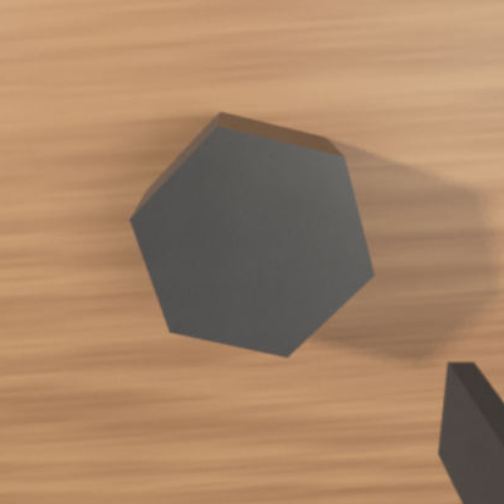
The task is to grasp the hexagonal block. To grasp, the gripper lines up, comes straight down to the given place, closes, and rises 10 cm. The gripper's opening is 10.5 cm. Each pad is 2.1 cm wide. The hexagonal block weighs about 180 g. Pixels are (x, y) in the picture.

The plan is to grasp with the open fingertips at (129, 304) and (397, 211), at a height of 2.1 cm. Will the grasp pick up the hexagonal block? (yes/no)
yes
